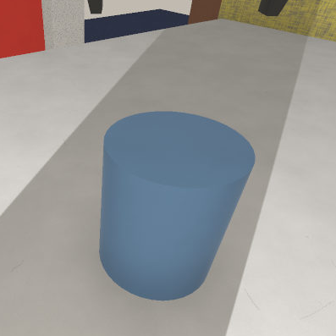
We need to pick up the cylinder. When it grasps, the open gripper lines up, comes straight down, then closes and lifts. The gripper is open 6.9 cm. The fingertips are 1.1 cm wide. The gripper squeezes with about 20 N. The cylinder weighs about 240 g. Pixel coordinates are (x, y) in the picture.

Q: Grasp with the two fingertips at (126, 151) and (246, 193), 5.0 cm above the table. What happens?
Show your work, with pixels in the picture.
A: Way in: clear.
The fingers overlap it by 2.7 cm from their tips.
Width at the pads: 6.0 cm
Once gripped, the pads press on it about 20° from head-on.
Weight: about 240 g
Center of mass: (162, 205), 2.0 cm horizontally from the middle of where it's gripped
The pads can hold that.
Answer: It's held firmly, and lifts cleanly.
